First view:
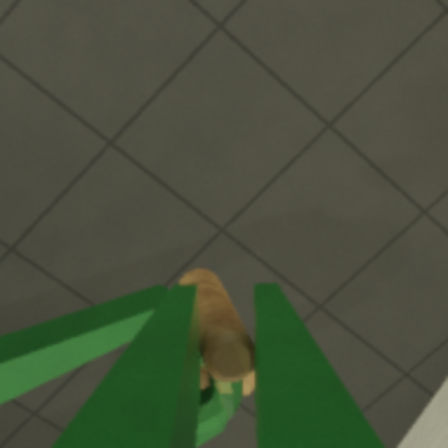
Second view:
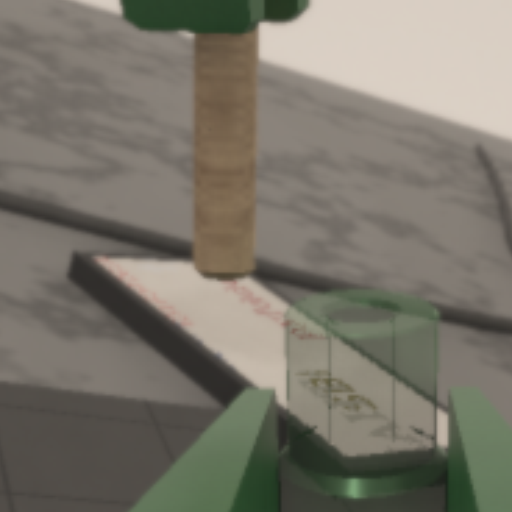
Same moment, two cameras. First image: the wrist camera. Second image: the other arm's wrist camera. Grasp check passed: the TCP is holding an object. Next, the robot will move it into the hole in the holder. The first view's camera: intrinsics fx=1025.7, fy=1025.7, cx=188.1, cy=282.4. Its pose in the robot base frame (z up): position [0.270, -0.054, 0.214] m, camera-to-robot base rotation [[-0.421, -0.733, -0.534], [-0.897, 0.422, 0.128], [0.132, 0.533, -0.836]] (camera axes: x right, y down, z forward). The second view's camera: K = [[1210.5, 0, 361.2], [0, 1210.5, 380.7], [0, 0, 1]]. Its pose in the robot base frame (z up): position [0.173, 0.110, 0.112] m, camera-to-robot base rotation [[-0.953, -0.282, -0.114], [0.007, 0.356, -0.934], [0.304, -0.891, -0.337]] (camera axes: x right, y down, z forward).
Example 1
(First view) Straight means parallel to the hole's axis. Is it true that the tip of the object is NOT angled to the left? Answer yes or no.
no

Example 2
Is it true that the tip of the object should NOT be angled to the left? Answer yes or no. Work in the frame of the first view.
yes

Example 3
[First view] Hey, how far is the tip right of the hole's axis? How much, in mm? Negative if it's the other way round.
1.0

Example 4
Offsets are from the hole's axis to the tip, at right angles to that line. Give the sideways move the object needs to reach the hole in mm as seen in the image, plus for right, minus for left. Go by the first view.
-1.0 mm

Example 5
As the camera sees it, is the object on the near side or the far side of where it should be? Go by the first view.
the near side

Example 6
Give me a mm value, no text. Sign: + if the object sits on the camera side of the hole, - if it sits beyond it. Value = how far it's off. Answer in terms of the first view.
19.0
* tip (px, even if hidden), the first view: [198, 288]
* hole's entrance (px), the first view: [193, 388]
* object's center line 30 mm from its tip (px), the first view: [225, 345]
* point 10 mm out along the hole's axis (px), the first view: [193, 411]
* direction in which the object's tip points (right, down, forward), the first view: [-0.12, -0.27, 0.96]
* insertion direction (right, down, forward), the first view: [0.01, -0.28, 0.96]
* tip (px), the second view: [224, 276]
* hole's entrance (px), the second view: [361, 310]
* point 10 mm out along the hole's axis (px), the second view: [360, 225]
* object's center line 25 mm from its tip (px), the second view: [225, 65]
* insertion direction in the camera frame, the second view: [0.01, 0.93, 0.36]
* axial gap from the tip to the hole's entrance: 1.5 mm
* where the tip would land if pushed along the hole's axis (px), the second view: [224, 289]
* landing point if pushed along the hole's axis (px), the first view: [198, 285]
